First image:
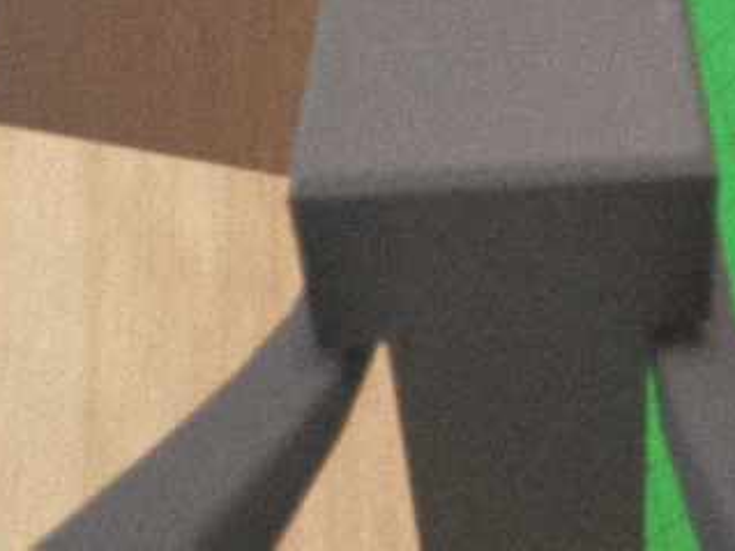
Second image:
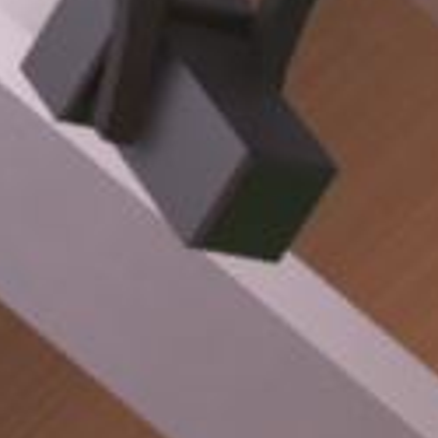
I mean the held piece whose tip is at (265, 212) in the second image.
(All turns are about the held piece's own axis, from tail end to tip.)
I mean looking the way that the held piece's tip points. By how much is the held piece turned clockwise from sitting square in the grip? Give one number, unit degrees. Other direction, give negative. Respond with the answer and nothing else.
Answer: -4

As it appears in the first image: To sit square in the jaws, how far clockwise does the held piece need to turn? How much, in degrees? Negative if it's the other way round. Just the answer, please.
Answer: 4

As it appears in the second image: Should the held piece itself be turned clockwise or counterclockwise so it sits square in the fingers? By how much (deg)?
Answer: Counterclockwise, 4°
